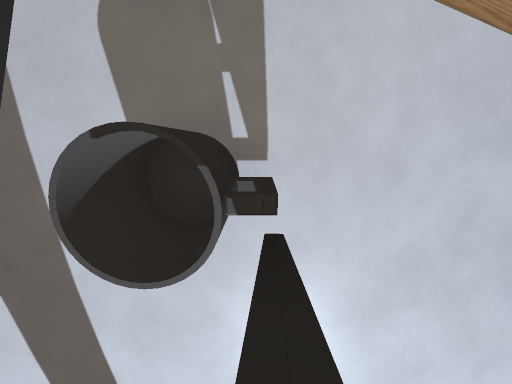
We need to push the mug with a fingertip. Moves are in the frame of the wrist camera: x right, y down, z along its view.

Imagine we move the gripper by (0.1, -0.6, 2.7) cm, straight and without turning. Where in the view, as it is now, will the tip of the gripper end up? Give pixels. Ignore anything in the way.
(271, 227)

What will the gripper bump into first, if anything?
Nothing

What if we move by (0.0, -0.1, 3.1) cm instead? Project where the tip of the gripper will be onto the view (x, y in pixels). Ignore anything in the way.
(270, 233)

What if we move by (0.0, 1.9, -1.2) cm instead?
(274, 278)

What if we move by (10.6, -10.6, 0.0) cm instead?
(430, 84)

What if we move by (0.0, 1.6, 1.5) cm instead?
(271, 259)

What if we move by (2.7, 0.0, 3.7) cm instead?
(302, 232)

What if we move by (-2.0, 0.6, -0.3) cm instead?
(243, 252)

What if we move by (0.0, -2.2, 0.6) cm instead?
(272, 209)
